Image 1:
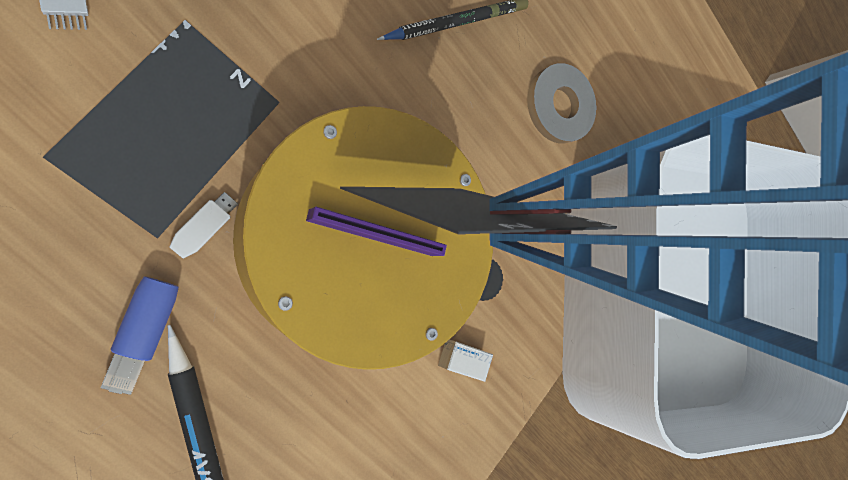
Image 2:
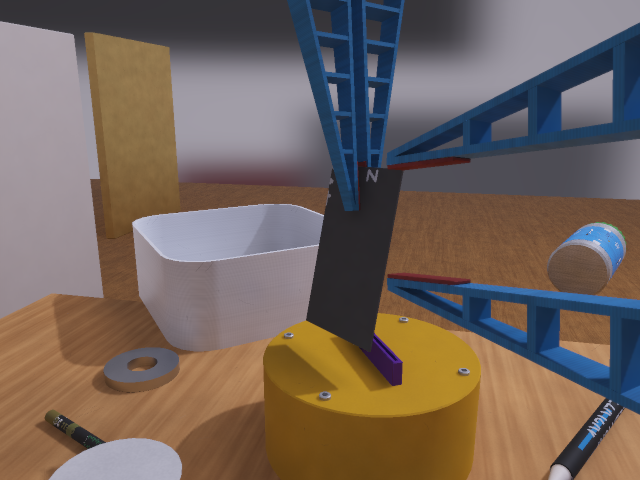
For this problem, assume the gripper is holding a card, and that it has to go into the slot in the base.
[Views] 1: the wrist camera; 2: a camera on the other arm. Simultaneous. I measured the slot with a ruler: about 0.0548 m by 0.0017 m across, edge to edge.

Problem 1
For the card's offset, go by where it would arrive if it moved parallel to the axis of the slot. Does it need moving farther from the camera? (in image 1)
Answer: No.
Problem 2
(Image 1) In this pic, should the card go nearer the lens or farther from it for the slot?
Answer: Nearer
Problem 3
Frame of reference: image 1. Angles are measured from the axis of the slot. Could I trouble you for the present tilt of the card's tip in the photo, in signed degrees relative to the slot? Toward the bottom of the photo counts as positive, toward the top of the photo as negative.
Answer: -15°
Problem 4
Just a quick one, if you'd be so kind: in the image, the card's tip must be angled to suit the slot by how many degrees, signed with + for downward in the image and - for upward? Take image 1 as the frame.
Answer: +15°
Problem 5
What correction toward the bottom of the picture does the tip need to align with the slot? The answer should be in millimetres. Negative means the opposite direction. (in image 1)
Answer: 15.5
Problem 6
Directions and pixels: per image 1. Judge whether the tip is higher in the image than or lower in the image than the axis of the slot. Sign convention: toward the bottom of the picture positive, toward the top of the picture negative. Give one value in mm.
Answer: -15.5
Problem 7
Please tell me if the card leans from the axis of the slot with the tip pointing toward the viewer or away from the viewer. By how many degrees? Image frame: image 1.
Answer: toward, 1 degree
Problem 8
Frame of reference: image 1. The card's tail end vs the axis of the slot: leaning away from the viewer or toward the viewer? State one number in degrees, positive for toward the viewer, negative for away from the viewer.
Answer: -1
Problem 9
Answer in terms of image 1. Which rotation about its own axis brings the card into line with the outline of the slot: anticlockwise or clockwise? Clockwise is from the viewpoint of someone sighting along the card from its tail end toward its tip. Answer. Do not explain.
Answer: clockwise
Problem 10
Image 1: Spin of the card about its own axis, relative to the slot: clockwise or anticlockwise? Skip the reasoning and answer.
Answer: anticlockwise
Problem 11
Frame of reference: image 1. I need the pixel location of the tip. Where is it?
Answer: x=403, y=188
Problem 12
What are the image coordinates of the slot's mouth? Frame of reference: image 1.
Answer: x=383, y=232
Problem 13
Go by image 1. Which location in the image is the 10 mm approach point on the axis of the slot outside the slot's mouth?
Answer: x=392, y=231
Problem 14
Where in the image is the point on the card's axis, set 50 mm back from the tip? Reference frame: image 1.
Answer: x=470, y=208
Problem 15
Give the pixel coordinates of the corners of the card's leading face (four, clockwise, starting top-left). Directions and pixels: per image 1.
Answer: x=343, y=186, x=456, y=188, x=456, y=190, x=343, y=188
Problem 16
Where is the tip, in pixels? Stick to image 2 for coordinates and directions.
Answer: x=335, y=335
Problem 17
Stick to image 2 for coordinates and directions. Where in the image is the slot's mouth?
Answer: x=373, y=336
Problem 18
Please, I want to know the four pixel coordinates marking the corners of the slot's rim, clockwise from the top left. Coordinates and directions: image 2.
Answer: x=352, y=316, x=355, y=316, x=397, y=359, x=394, y=360
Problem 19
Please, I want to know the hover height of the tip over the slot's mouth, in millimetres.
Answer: 2.0 mm
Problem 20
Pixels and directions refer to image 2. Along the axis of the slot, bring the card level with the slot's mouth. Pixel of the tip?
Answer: x=335, y=338
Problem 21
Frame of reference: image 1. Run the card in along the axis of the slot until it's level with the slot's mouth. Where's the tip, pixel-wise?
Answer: x=401, y=189
